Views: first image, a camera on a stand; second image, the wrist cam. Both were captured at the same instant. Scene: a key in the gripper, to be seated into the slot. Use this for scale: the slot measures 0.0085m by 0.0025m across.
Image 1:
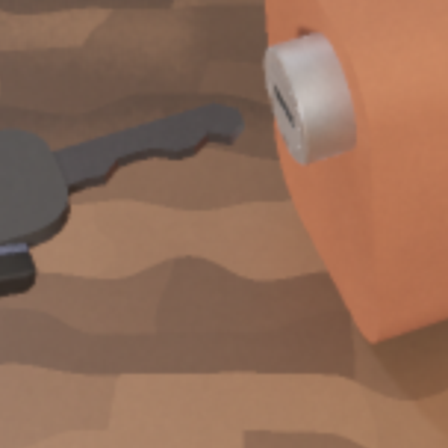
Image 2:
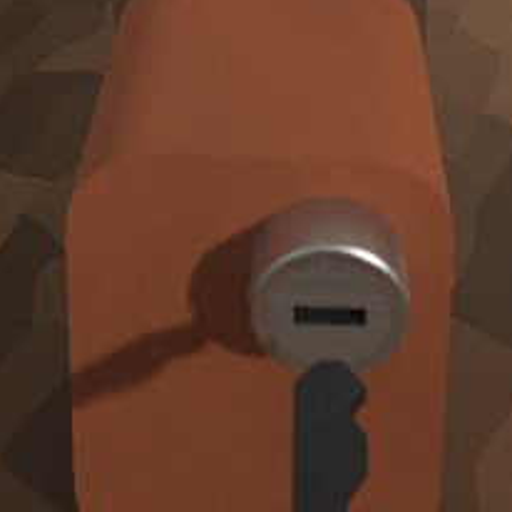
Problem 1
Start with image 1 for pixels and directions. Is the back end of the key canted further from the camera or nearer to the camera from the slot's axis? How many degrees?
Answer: 0°
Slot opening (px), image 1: (284, 106)
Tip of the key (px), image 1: (241, 118)
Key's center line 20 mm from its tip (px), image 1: (114, 157)
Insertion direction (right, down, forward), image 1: [0.92, -0.25, 0.31]
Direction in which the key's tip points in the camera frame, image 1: [0.92, -0.25, 0.31]
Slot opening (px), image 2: (329, 315)
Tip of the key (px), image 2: (329, 367)
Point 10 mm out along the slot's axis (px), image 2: (331, 393)
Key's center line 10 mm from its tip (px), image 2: (331, 454)
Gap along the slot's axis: 7 mm
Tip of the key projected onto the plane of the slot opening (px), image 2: (328, 315)
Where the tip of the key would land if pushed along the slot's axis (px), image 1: (284, 105)
